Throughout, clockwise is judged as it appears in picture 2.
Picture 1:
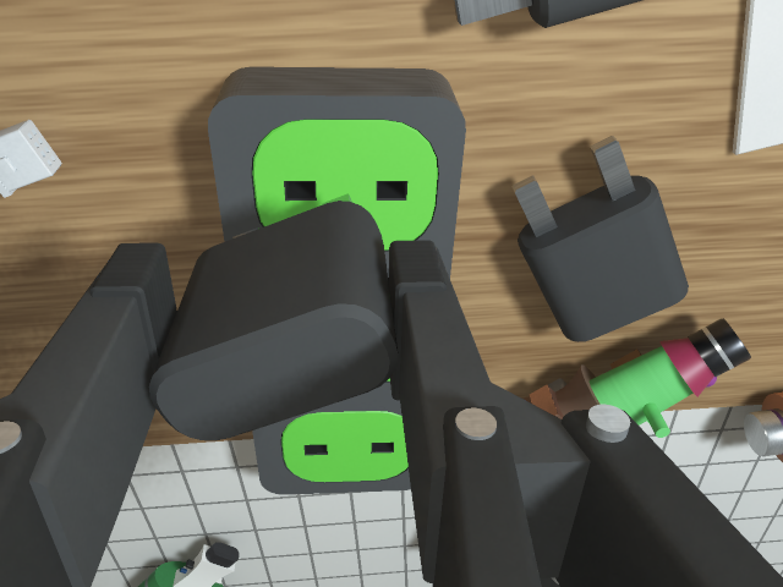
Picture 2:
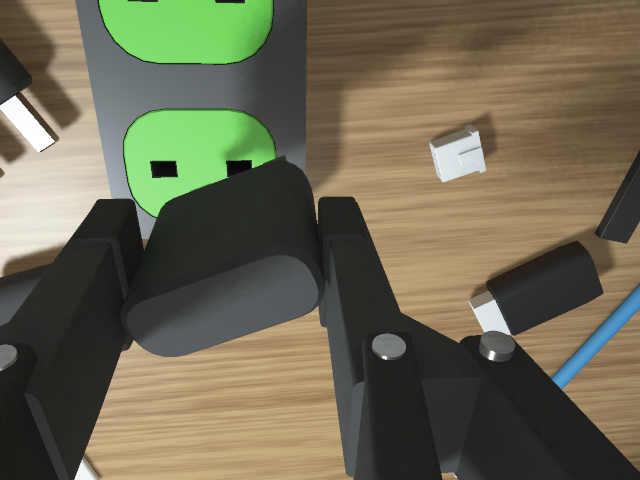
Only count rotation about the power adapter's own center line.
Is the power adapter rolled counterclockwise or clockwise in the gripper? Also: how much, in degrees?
counterclockwise, 22 deg
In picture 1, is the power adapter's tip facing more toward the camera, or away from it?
away
